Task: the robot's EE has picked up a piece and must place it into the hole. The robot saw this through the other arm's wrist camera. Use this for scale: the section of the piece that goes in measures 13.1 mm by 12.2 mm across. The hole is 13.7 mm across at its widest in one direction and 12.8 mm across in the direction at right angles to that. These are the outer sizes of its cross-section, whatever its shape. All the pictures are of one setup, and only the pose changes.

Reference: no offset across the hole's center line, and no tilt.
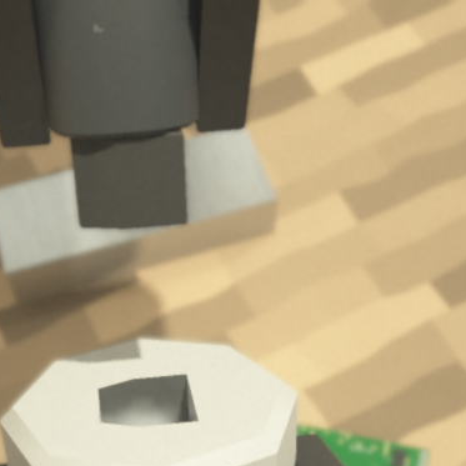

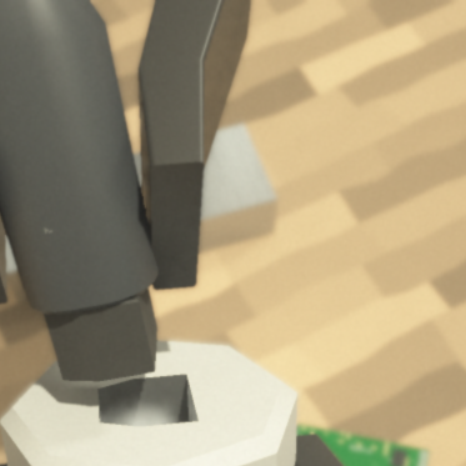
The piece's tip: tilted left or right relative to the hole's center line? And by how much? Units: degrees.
Right, 8°

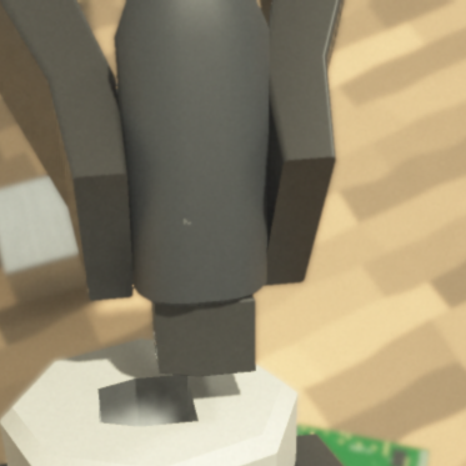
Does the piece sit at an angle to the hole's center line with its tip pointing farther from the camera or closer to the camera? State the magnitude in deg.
0°
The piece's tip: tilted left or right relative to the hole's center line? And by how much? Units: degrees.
0°

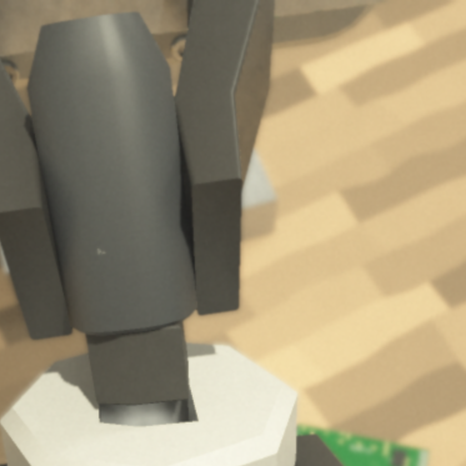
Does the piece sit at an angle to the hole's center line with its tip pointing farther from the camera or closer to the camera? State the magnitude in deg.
Closer, 7°
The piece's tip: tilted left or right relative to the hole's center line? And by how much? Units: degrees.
Right, 4°

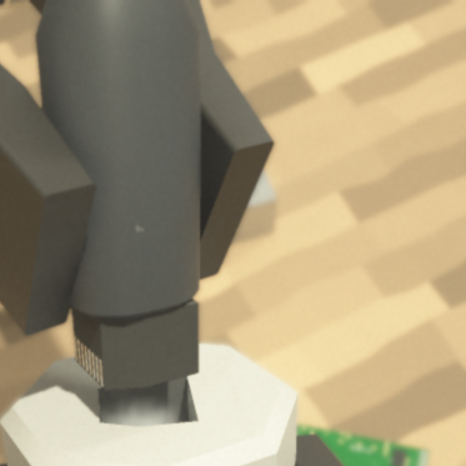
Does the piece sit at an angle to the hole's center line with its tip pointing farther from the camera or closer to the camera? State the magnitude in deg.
Farther, 1°
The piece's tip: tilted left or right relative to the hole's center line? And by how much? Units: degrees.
Left, 2°

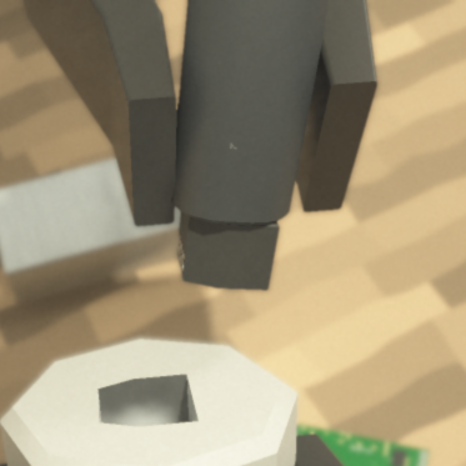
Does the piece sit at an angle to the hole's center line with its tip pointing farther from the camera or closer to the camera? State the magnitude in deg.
Farther, 6°
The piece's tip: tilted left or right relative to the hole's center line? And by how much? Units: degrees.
Left, 8°

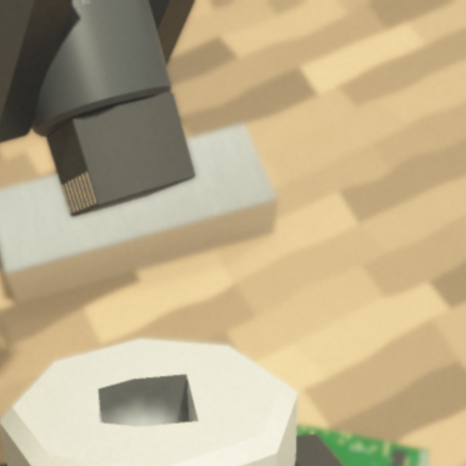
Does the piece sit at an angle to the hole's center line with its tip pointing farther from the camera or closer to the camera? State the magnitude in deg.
Closer, 17°
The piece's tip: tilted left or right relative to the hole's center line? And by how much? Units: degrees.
Right, 12°

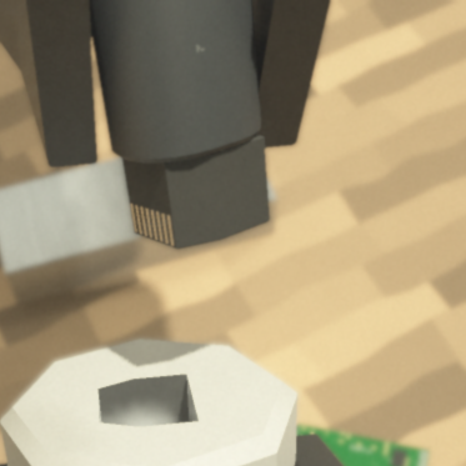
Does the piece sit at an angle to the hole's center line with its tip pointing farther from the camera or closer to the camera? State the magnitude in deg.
Farther, 1°
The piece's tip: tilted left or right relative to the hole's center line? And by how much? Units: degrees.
Right, 5°
